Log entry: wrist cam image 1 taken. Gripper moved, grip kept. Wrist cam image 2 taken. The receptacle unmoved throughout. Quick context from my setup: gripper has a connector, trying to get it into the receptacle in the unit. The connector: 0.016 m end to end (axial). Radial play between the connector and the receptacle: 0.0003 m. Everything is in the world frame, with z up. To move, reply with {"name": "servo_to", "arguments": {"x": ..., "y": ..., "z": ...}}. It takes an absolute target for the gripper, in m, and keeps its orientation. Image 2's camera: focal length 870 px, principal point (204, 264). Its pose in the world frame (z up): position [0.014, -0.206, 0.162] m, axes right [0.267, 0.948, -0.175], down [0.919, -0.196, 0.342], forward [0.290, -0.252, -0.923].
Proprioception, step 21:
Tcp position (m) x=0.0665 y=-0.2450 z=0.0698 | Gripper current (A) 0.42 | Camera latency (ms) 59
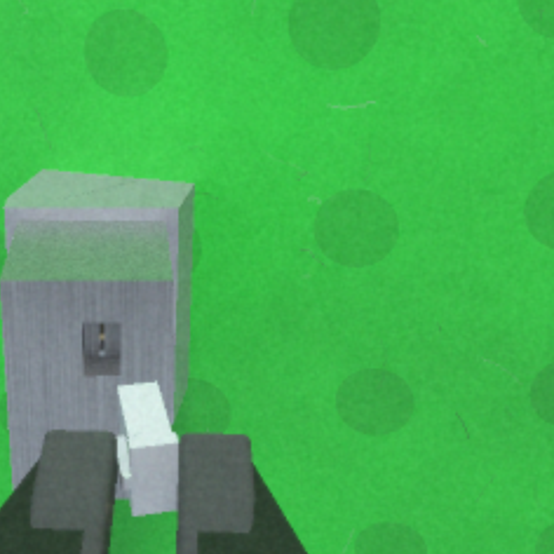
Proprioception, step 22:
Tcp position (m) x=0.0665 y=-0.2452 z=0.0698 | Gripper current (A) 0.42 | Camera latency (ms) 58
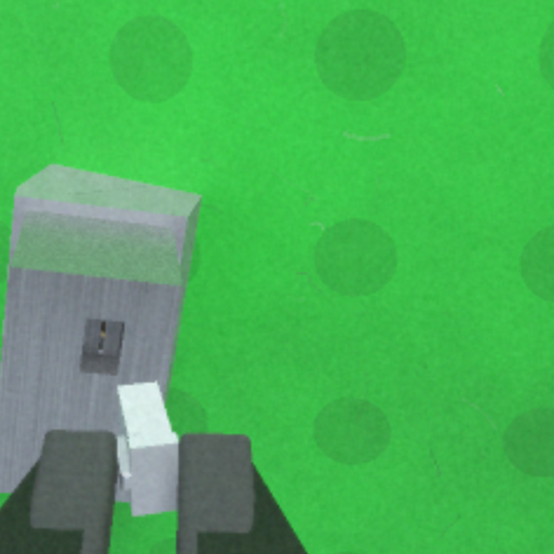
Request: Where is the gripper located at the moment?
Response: x=0.0665 y=-0.2452 z=0.0698
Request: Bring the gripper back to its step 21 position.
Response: {"name": "servo_to", "arguments": {"x": 0.0665, "y": -0.2450, "z": 0.0698}}
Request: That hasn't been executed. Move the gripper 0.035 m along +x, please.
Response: {"name": "servo_to", "arguments": {"x": 0.1015, "y": -0.2452, "z": 0.0698}}
